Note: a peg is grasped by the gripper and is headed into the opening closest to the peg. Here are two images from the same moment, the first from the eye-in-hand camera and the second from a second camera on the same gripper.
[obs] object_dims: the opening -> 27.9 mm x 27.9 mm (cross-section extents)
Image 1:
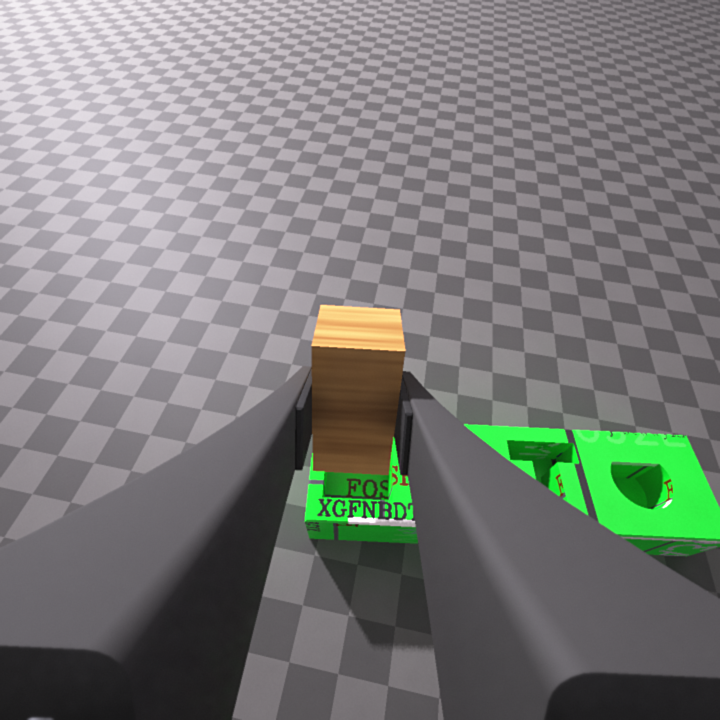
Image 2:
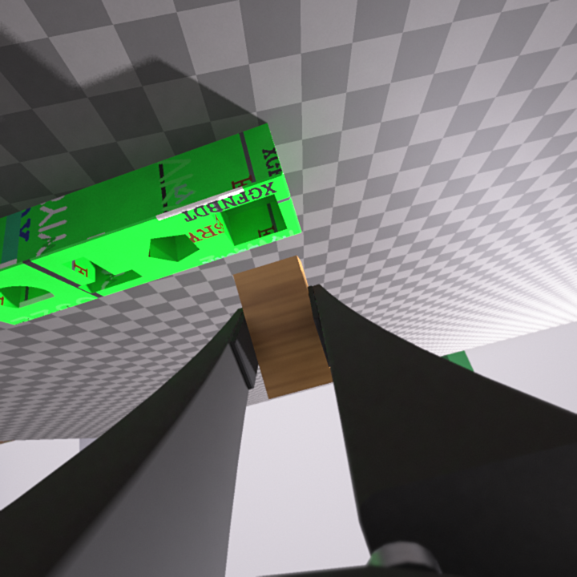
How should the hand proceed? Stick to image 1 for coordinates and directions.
Tilt the peg's rear end 21° toward the viewer, pivoting on its tip. Shift the peg 0.31 cm to the right and 0.34 cm away from the viewer. Then slide it straight in.
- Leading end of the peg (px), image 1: (351, 445)
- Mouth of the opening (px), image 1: (358, 465)
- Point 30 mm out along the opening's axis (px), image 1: (361, 433)
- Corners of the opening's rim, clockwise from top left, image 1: (327, 432), (392, 435), (392, 500), (322, 497)
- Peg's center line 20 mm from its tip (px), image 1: (354, 402)
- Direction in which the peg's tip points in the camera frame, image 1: [-0.06, 0.84, 0.54]
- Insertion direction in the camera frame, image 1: [-0.04, 0.58, 0.81]
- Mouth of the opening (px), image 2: (252, 222)
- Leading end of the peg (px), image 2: (269, 267)
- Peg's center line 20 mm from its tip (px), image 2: (283, 314)
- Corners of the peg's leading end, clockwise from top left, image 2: (232, 274), (296, 255), (300, 261), (247, 277)
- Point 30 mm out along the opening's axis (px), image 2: (266, 280)
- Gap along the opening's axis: 2.64 cm
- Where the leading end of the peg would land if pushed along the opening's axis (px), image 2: (257, 216)
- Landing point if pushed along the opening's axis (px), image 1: (350, 472)
